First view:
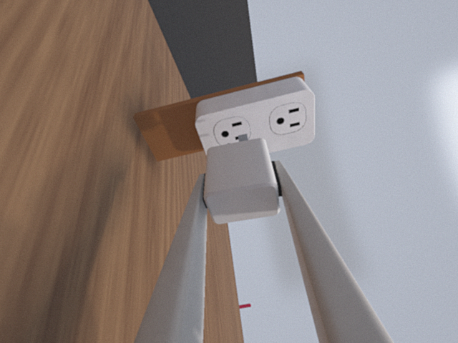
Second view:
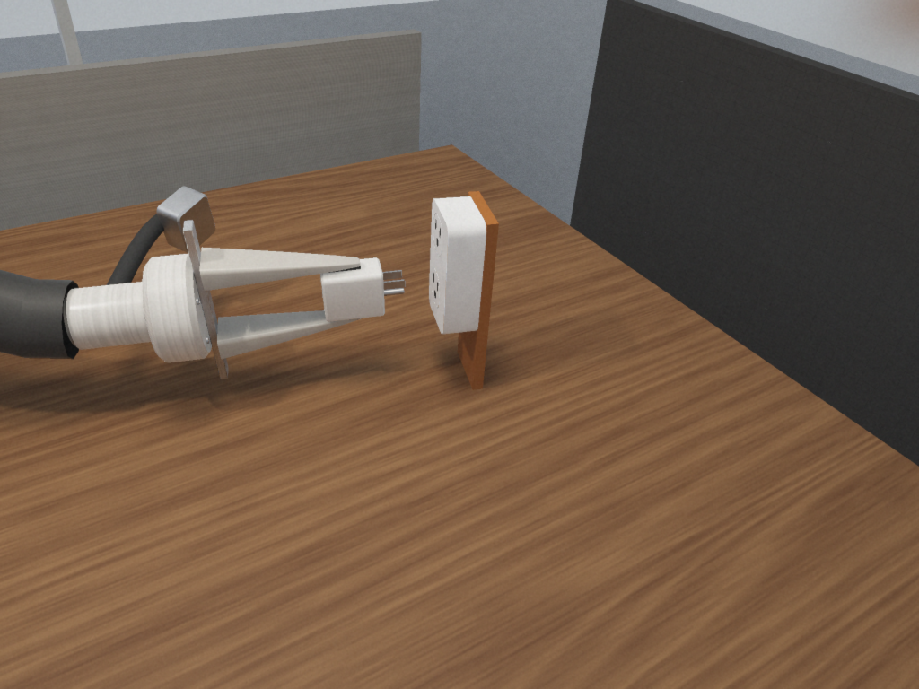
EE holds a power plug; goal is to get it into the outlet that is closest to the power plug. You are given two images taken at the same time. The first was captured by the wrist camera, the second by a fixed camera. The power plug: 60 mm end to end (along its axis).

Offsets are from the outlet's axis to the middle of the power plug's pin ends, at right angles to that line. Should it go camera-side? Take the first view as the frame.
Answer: No.
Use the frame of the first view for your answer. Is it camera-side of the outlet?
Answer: Yes.
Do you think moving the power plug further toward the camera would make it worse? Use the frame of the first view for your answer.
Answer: Yes
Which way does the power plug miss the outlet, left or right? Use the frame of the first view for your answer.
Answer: right
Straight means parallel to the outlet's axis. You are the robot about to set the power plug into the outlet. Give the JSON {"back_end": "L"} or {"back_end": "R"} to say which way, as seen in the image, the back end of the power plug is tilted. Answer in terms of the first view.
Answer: {"back_end": "L"}
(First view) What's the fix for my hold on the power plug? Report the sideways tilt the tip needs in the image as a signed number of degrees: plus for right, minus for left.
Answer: -2°
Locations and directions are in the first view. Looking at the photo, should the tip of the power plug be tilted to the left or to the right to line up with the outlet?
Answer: To the left.
